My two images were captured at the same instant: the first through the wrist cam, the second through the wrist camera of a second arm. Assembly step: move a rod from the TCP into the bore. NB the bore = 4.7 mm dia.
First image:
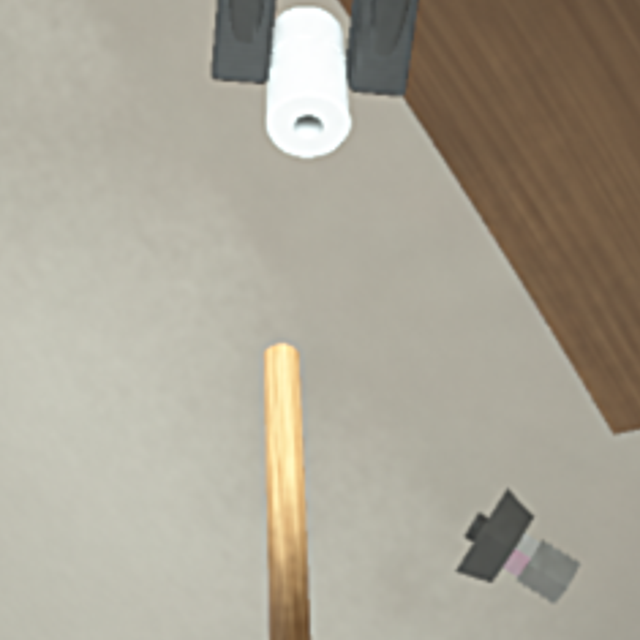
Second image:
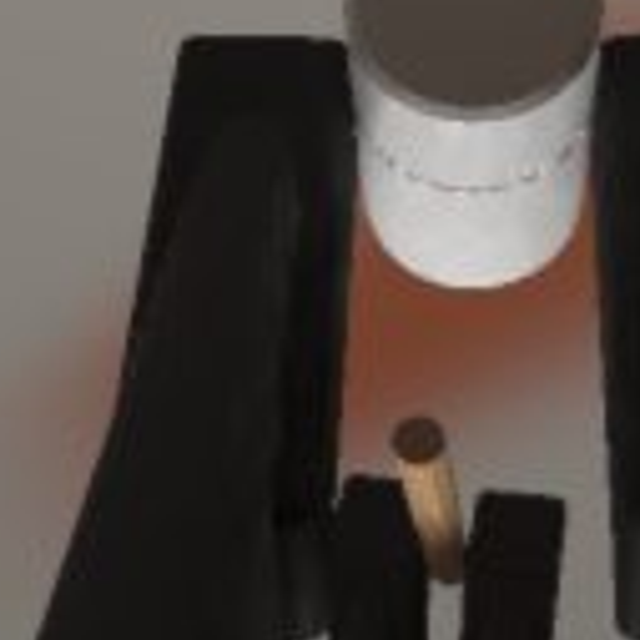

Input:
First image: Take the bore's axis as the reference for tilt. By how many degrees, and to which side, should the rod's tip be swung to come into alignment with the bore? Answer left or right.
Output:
1.9 degrees, right
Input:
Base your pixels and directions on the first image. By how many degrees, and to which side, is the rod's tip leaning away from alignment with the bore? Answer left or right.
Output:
1.9 degrees, left
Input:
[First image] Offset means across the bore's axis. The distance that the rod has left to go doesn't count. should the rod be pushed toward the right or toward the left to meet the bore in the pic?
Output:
toward the right
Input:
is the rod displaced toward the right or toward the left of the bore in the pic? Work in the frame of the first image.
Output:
toward the left
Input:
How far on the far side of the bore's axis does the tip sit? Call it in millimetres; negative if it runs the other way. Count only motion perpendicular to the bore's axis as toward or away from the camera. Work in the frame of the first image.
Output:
-2.9
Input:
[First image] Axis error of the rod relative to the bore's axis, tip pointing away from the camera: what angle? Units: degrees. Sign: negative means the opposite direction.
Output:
-1.4
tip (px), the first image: (281, 355)
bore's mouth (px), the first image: (308, 126)
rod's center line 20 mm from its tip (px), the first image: (286, 503)
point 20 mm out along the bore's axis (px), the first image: (310, 218)
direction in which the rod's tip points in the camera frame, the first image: [0.00, -0.74, 0.68]
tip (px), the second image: (418, 440)
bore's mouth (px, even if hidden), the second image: (473, 191)
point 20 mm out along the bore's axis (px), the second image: (473, 303)
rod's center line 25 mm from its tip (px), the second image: (435, 506)
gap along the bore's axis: 46.5 mm
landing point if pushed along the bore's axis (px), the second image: (400, 229)
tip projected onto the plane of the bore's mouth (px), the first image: (282, 111)
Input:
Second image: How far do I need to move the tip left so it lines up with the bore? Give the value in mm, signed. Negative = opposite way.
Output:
-4.3
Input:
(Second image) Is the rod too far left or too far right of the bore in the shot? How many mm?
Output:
Left, 4.3 mm
